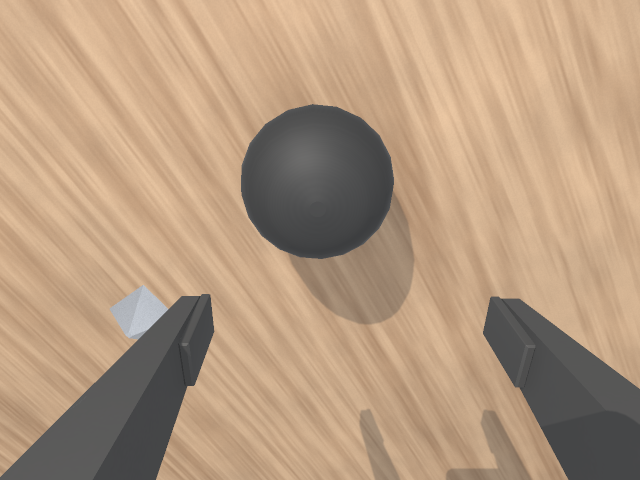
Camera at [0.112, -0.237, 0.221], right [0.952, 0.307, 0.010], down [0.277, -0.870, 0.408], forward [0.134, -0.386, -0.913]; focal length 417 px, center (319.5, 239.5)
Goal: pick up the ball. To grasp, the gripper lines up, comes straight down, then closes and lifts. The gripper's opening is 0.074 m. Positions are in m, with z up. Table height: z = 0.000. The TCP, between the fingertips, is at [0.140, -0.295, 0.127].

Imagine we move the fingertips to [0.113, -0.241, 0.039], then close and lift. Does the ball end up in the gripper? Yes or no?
No
